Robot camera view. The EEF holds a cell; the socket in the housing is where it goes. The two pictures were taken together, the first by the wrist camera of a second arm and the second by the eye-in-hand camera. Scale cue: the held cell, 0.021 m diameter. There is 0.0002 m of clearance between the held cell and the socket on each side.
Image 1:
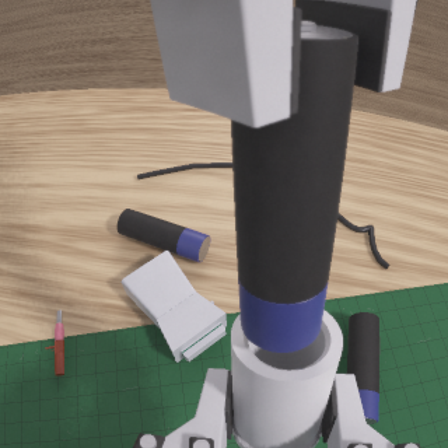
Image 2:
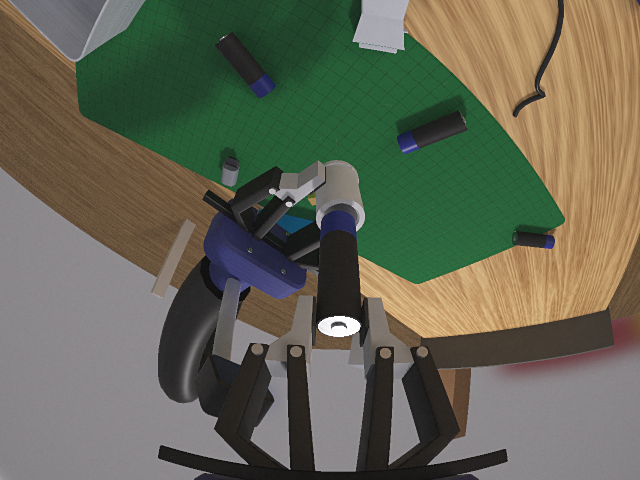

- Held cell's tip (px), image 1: [281, 321]
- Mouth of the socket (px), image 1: [287, 335]
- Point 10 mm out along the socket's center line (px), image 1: [290, 309]
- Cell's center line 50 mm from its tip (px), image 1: [289, 137]
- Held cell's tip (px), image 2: [338, 223]
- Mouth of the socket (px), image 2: [340, 218]
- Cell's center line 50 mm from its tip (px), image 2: [338, 291]
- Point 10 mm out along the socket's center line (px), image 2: [341, 229]
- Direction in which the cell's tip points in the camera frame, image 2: [0.04, -0.69, 0.72]
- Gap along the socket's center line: 6 mm
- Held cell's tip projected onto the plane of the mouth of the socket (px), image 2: [337, 217]
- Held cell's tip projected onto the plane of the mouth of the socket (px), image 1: [279, 337]
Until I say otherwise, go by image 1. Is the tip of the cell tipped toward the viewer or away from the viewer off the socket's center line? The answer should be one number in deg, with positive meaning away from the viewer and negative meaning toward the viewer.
3
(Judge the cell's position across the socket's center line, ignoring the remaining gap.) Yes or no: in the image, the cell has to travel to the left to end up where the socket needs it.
No
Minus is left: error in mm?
-2 mm
